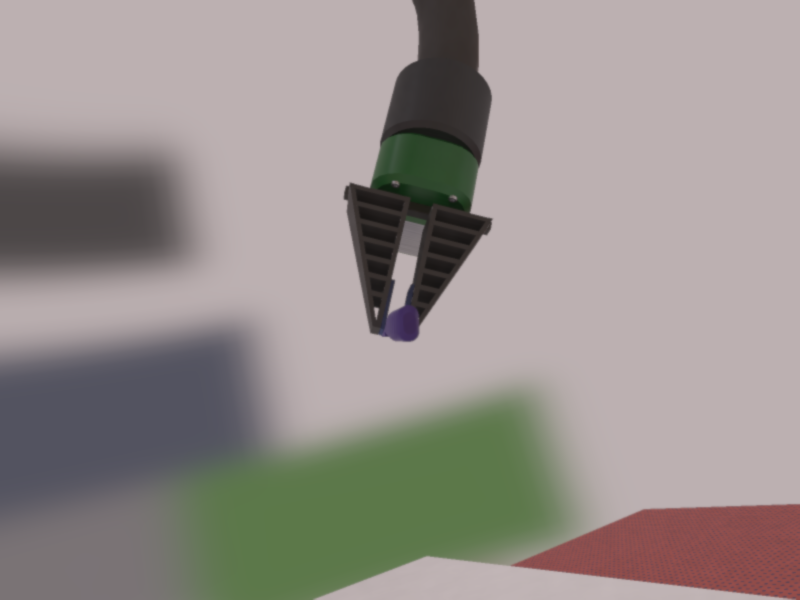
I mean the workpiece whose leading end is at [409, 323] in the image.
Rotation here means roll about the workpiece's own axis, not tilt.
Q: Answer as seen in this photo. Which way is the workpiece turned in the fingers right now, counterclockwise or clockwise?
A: counterclockwise
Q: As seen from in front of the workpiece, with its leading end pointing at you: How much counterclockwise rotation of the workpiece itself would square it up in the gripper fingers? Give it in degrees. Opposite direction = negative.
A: -17
